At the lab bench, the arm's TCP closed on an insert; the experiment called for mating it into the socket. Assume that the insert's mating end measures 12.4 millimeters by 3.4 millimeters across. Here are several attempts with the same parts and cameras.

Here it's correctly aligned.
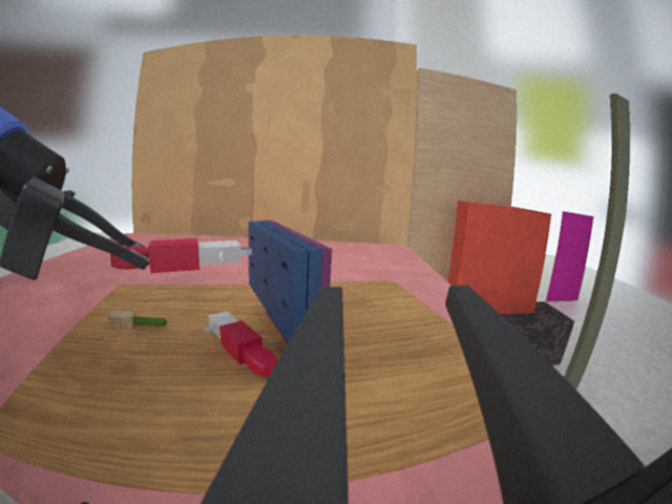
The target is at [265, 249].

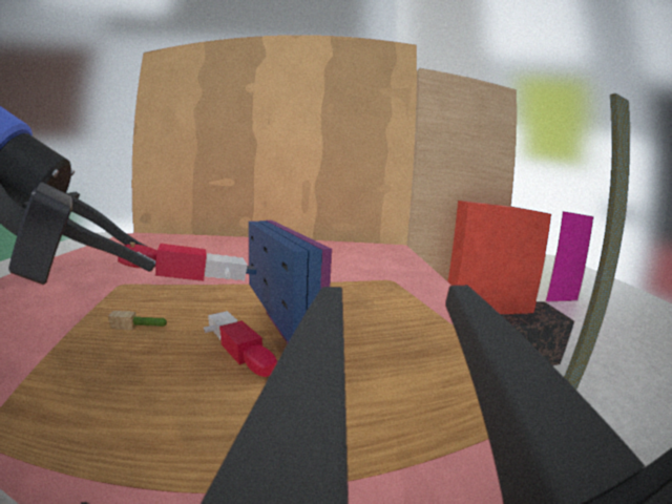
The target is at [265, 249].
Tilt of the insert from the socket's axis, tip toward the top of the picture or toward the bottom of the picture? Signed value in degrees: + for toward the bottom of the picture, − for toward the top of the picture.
+10
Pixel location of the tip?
[255, 270]

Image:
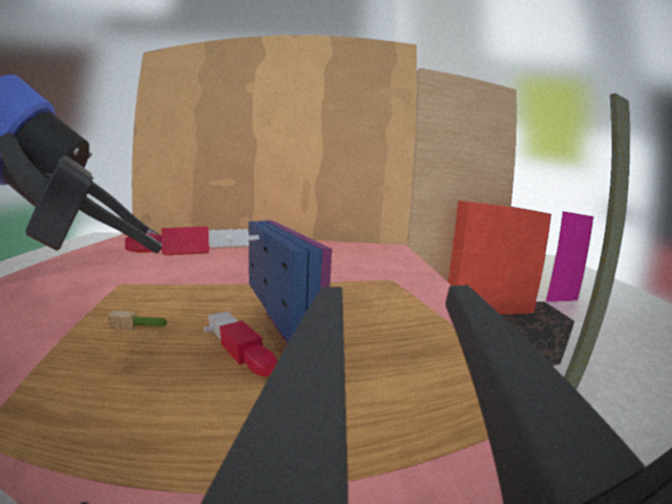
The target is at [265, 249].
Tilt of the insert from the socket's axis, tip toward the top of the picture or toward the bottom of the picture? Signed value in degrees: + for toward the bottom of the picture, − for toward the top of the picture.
0
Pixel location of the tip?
[257, 238]

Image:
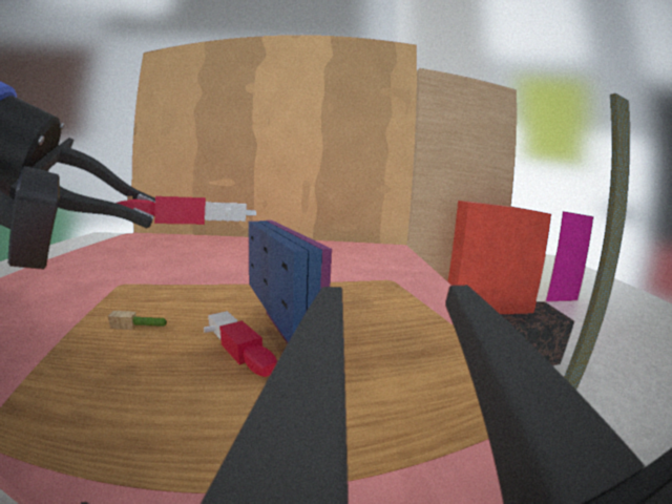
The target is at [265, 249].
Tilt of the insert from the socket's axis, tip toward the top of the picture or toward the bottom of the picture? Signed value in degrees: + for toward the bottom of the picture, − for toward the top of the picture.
+3
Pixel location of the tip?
[254, 212]

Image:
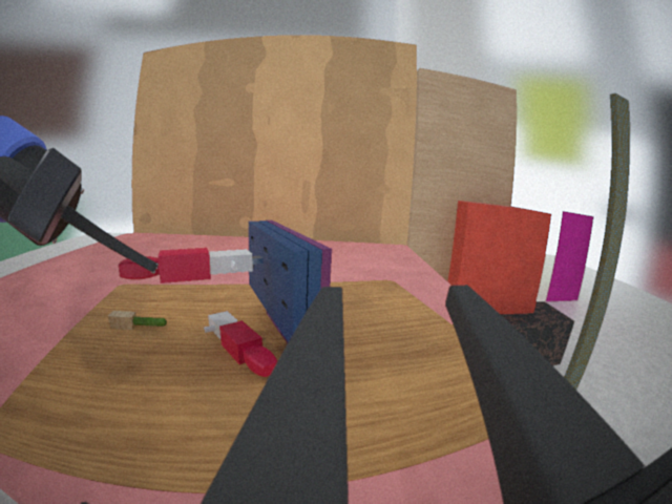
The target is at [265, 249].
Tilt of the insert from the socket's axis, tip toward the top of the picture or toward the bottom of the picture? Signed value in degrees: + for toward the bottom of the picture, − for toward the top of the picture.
0
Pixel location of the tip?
[261, 259]

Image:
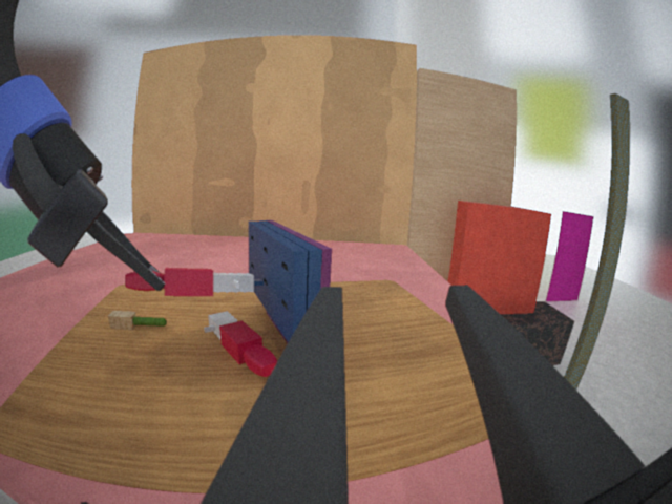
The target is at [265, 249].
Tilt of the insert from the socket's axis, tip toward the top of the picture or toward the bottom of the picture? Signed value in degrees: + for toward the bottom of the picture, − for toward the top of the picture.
+5
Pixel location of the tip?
[261, 282]

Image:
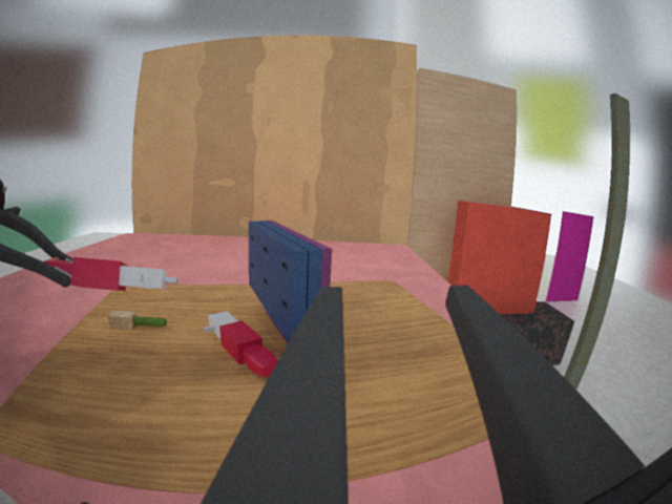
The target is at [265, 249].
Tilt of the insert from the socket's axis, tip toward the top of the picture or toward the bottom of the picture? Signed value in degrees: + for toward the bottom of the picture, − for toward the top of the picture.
+7
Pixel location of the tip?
[177, 280]

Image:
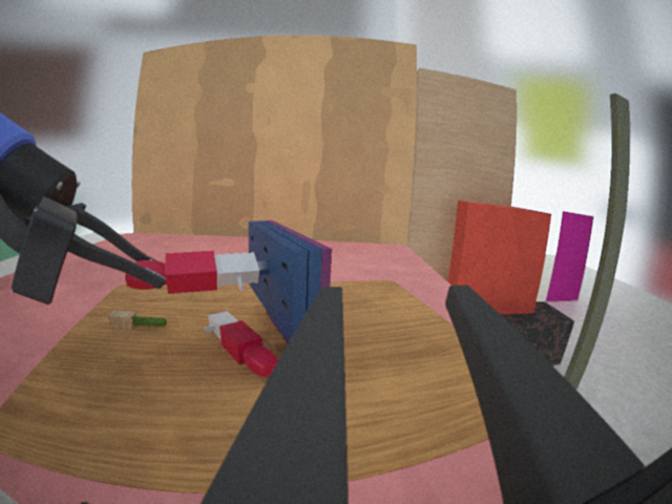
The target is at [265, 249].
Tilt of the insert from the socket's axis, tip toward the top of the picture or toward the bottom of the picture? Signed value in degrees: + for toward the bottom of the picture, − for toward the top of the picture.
0
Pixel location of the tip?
[267, 266]
